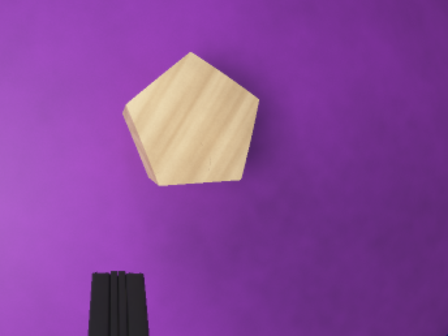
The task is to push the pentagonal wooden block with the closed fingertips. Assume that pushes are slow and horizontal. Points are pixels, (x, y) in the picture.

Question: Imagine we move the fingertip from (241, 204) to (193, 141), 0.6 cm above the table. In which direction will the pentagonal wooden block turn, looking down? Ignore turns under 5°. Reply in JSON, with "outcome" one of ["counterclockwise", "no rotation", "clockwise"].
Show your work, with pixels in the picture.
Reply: In the picture, it goes mostly up.
The center of mass is at (187, 125). Projected to the push's height, it's at (181, 127).
The push's line passes through the center of mass.
Pushing up, through the center of mass, slides it with almost no turn.
Answer: {"outcome": "no rotation"}
